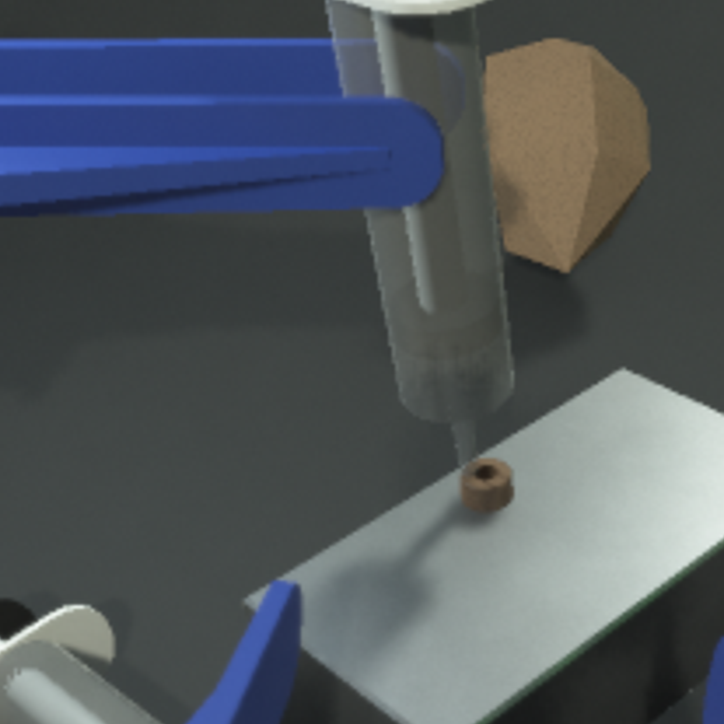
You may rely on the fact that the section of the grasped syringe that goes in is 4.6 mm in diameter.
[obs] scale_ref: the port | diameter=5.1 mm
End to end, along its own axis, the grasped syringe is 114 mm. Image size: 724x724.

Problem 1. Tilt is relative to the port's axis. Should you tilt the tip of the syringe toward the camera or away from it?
toward
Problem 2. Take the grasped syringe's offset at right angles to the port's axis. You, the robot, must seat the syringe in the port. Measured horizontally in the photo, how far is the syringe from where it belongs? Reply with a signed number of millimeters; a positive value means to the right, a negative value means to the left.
-3.3 mm
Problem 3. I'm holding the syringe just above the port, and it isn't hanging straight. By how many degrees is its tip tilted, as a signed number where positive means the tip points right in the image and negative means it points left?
4°
